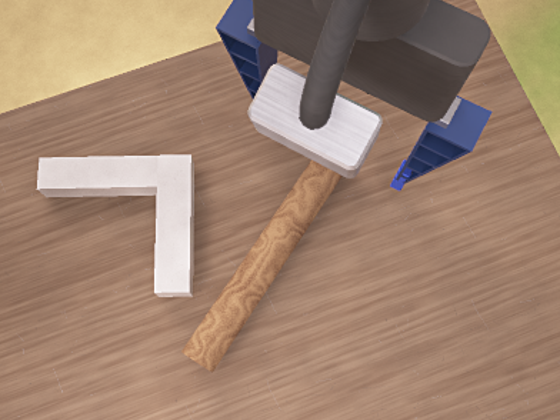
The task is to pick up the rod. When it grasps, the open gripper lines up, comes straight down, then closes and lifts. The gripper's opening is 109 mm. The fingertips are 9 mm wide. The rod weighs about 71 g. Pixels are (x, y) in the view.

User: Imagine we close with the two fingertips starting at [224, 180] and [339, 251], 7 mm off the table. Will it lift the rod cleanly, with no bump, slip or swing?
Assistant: Yes.
